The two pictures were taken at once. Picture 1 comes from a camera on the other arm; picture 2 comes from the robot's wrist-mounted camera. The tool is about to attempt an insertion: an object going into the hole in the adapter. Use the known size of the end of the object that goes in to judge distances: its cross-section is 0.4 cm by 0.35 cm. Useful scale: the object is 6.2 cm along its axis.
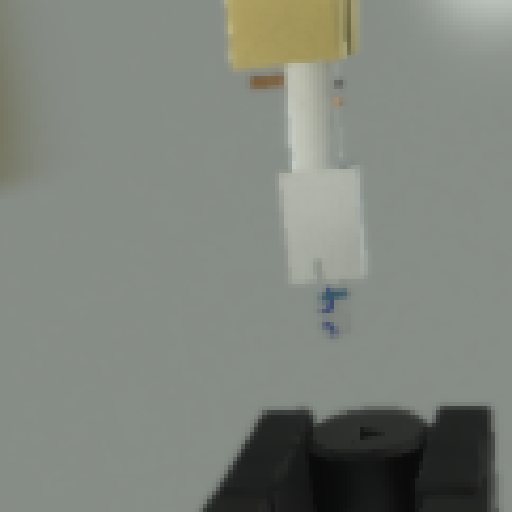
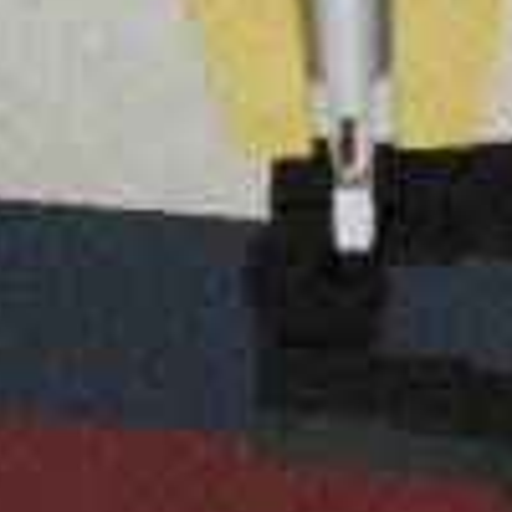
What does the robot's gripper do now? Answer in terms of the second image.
Turn the object 2° counterclockwise, as seen from its back end. Shift the object 3.2 mm left and 2.5 mm farther from the camera. Then slide it straight in.
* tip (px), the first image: [335, 334]
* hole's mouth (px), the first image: [366, 433]
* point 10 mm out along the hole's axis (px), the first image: [359, 366]
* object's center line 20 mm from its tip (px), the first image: [319, 184]
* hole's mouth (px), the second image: [330, 272]
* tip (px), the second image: [356, 234]
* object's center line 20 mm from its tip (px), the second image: [352, 153]
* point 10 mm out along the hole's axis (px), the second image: [327, 237]
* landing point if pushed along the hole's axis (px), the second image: [360, 290]
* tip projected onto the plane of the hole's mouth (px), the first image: [347, 444]
